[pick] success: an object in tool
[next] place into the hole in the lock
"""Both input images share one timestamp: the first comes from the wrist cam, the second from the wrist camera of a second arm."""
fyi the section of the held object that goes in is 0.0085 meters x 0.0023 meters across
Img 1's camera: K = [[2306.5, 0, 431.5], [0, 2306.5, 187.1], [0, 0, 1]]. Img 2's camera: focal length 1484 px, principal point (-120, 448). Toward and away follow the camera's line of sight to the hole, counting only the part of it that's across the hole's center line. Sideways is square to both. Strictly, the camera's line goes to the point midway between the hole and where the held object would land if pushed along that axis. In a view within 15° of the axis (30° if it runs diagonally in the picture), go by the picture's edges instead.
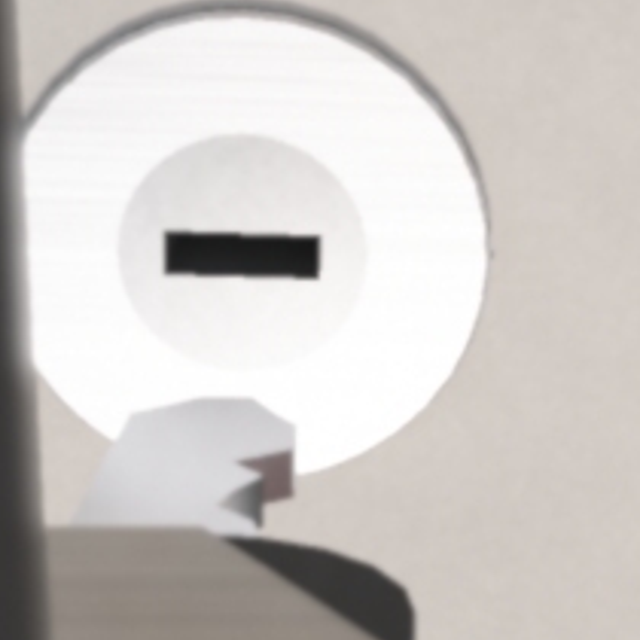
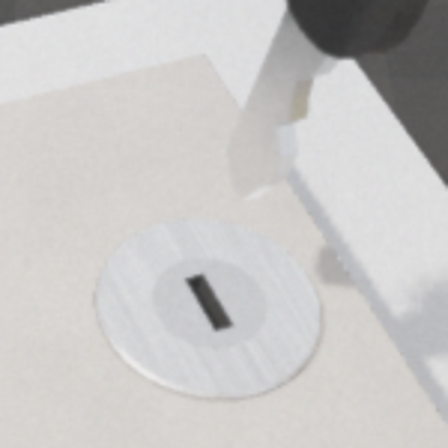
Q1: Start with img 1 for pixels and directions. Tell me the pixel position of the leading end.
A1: (226, 417)
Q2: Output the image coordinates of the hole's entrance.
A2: (242, 255)
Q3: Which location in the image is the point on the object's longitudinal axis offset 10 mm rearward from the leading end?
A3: (204, 478)
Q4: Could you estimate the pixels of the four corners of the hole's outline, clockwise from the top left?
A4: (163, 229), (321, 234), (320, 280), (163, 275)
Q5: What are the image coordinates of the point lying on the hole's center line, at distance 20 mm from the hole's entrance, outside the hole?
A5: (210, 385)
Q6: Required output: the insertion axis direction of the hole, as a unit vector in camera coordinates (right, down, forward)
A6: [0.00, -0.29, 0.96]
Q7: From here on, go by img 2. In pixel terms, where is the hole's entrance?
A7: (209, 302)
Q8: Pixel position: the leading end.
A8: (244, 191)
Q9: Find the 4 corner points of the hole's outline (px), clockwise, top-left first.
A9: (183, 278), (203, 273), (234, 326), (215, 332)
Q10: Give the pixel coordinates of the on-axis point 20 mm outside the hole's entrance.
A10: (243, 195)
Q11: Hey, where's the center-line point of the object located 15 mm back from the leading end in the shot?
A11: (290, 89)
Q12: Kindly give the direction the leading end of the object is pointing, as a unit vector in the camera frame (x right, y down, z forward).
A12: [-0.12, 0.58, 0.81]
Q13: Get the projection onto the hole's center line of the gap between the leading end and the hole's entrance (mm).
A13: 22.1
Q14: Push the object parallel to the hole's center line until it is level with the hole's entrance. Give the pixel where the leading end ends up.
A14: (206, 310)
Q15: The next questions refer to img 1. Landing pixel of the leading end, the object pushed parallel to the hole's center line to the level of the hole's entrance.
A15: (259, 269)
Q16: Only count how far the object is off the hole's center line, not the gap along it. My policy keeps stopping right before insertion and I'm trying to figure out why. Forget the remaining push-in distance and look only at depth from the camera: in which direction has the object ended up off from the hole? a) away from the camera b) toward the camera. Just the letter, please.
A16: a
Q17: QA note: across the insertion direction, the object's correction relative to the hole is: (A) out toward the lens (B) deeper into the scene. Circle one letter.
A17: A
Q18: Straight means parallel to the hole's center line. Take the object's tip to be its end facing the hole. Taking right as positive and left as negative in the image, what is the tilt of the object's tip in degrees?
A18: 2°
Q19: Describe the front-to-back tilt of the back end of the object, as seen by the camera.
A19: Leaning toward the camera
